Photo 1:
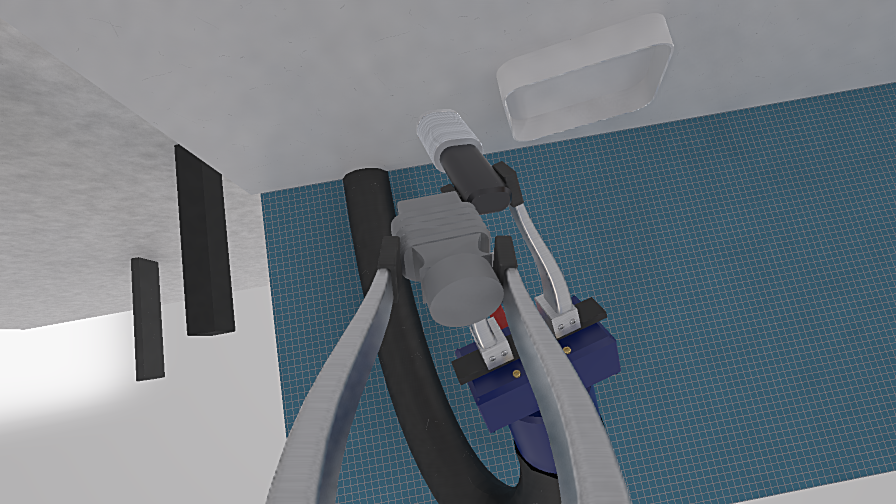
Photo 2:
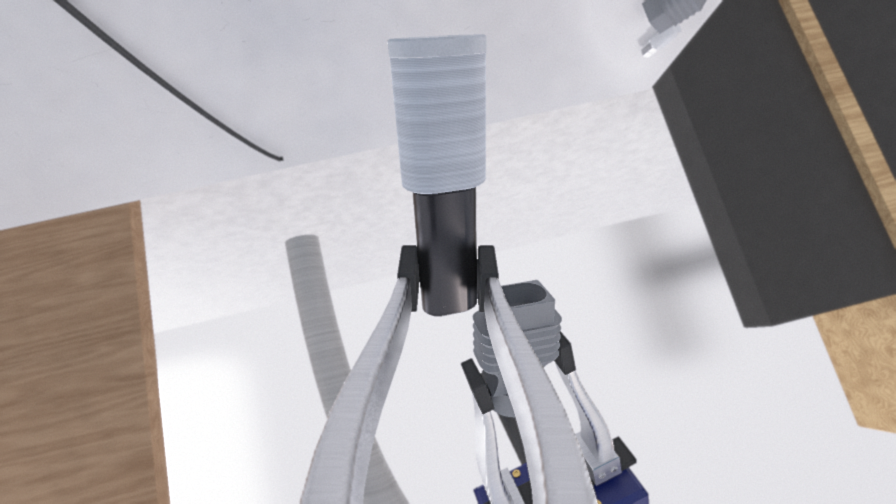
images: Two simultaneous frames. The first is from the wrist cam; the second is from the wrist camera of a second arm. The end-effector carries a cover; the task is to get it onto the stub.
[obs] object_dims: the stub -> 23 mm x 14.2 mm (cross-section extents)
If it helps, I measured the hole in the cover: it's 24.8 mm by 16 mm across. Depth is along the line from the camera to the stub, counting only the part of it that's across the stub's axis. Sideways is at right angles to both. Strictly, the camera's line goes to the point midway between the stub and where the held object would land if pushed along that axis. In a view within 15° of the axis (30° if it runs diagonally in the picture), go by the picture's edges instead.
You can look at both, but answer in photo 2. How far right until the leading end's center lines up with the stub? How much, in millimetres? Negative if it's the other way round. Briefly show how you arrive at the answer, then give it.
Leading end at x=517, y=294, stub at x=449, y=307
Gap along the axis ≈ 0.3 mm
Pushed straight on, it lands at x=517, y=293
Its miss has a component of 67.7 px right
Scale that way ≈ 2.4 px/mm
Offset = 67.7 / 2.4 = 28.2 mm
=> -28.2

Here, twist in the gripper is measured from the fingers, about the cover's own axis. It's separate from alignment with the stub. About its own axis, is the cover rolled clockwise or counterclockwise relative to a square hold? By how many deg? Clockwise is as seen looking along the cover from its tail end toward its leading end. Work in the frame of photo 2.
3° counterclockwise

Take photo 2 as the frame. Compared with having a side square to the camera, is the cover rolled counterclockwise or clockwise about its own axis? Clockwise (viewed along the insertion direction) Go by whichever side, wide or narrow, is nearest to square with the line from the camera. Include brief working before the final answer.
Across its leading end, its midline runs from x=487, y=299 to x=547, y=289
Square to the camera, that would run from x=485, y=292 to x=550, y=295
So it's rolled about 23° clockwise
=> Clockwise

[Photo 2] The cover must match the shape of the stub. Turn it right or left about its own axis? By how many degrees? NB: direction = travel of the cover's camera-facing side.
3° right

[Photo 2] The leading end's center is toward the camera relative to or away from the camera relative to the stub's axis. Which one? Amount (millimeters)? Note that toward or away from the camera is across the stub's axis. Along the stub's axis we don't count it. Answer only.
10.4 mm away

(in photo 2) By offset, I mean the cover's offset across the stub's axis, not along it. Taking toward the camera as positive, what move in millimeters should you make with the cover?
10.4 mm
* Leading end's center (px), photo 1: x=428, y=213
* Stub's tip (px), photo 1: x=490, y=202
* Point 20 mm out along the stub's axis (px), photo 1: x=506, y=225
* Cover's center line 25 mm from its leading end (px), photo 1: x=442, y=245
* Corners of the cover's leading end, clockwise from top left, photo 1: x=396, y=201, x=456, y=190, x=457, y=223, x=401, y=234
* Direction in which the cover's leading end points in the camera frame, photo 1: [-0.27, -0.60, 0.76]
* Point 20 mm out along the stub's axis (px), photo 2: x=451, y=345
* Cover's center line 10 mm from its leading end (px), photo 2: x=516, y=313
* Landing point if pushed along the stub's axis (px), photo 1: x=428, y=212
